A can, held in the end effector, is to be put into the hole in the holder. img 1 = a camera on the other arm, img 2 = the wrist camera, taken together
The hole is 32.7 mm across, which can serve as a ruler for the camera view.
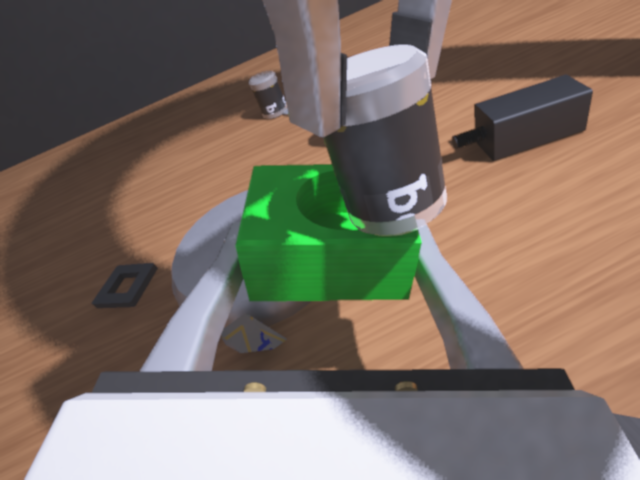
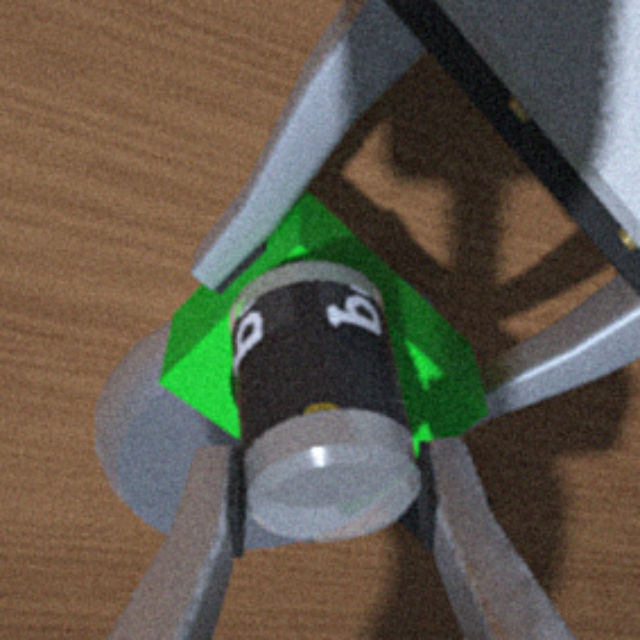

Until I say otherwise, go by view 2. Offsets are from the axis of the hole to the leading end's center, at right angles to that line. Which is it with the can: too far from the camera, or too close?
Too close to the camera, 21 mm.

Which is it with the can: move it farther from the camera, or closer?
Move it farther from the camera, 21 mm.
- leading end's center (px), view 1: (397, 209)
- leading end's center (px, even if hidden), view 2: (305, 311)

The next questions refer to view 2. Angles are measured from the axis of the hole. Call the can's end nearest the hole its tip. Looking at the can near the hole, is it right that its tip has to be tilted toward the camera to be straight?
No

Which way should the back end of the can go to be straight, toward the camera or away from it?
Toward the camera, by 17°.
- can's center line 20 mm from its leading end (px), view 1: (383, 149)
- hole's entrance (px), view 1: (344, 197)
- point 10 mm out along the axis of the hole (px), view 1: (344, 172)
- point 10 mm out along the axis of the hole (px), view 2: (309, 414)
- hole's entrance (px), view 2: (309, 385)
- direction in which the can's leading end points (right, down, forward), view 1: [0.30, 0.77, 0.57]
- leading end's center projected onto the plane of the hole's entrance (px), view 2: (305, 293)
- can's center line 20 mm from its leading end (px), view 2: (319, 397)
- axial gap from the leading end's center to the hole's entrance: 7 mm
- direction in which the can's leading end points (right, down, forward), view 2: [-0.15, -0.85, 0.51]
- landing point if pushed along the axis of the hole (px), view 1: (394, 226)
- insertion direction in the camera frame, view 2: [-0.05, -0.66, 0.75]

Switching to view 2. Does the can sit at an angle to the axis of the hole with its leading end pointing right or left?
left

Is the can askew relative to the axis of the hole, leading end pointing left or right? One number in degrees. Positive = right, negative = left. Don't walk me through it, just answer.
-7
